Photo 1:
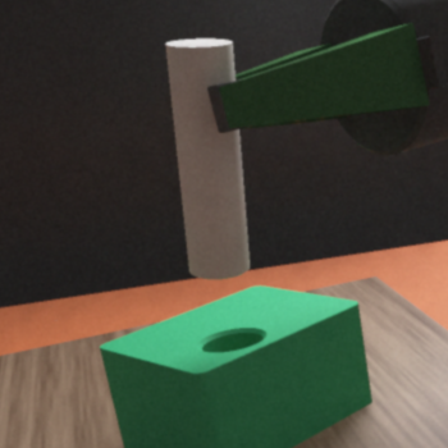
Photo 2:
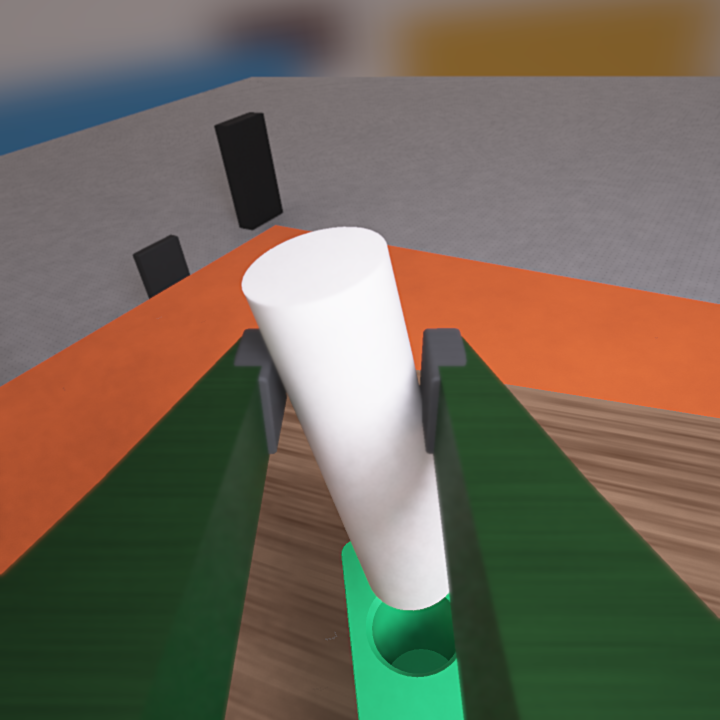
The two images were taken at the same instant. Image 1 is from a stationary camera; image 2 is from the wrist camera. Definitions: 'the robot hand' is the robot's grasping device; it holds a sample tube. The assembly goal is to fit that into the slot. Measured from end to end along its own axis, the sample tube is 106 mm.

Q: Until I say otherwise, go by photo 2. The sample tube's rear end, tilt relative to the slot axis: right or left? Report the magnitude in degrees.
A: Left, 7.3°
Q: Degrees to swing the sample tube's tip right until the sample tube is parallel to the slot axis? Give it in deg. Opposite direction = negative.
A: -7.3
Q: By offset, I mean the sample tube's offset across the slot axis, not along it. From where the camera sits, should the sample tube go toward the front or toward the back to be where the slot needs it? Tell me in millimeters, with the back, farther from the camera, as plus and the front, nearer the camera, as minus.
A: +1.1 mm
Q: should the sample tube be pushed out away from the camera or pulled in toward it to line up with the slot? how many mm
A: pushed out away from the camera, 1.1 mm
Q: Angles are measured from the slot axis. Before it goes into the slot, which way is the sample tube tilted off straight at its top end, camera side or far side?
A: Camera side
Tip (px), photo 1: (220, 270)
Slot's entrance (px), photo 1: (232, 339)
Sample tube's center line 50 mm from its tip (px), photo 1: (210, 168)
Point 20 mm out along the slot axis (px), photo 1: (224, 301)
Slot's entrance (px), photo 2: (415, 624)
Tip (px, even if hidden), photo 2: (412, 565)
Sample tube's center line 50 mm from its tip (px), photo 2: (377, 456)
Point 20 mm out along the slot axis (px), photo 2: (412, 591)
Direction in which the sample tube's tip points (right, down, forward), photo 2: [0.23, 0.77, 0.60]
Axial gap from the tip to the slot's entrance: 35.3 mm
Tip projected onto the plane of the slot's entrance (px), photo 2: (418, 627)
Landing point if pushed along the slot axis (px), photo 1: (233, 338)
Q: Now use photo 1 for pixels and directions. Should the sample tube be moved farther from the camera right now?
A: No
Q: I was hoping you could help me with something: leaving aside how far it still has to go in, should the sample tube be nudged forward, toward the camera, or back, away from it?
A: forward
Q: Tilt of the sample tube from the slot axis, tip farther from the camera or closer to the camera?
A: Farther
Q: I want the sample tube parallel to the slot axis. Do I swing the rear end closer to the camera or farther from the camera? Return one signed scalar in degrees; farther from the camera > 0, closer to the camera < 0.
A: +5.4
